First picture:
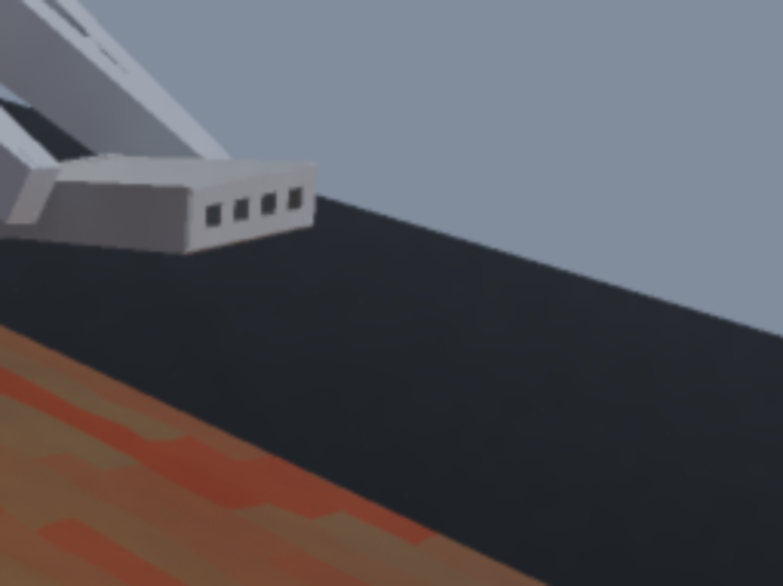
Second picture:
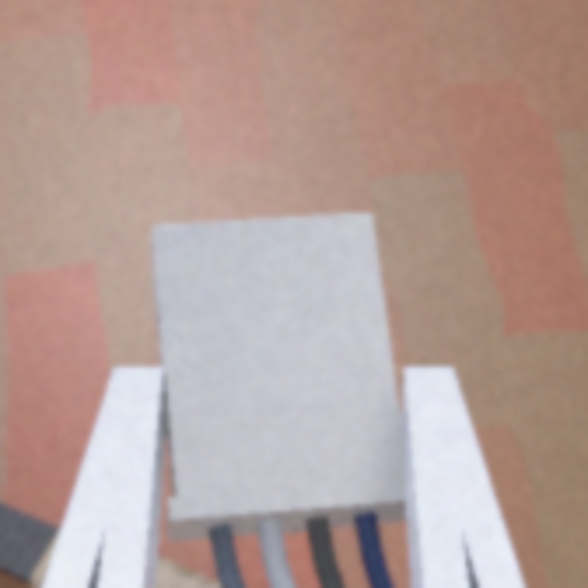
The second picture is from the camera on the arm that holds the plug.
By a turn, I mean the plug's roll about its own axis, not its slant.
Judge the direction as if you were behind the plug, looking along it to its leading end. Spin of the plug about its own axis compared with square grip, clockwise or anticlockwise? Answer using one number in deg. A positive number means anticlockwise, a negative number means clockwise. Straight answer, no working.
-6

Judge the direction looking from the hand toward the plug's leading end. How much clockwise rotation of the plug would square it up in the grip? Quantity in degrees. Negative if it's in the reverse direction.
-6

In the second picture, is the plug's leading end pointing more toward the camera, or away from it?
away

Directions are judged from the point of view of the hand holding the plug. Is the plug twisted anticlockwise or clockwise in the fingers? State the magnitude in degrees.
clockwise, 6°
